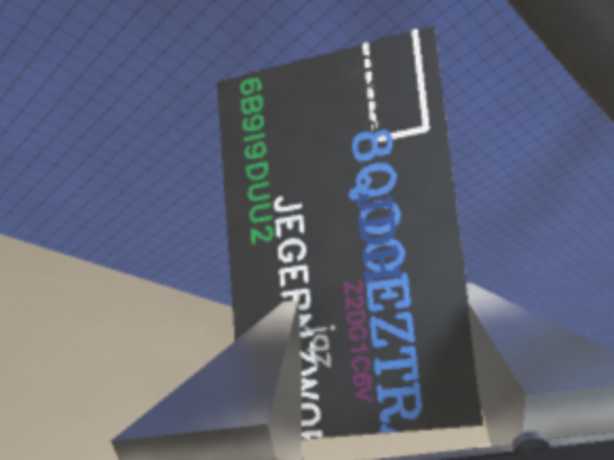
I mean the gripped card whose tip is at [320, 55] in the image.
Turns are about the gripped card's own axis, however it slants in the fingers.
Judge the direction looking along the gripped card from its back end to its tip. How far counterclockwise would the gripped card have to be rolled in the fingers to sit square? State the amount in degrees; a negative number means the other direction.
-18
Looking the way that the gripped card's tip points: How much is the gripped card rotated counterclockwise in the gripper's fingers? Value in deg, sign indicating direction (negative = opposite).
18
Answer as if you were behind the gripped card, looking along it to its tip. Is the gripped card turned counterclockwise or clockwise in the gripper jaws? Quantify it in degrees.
counterclockwise, 18 deg
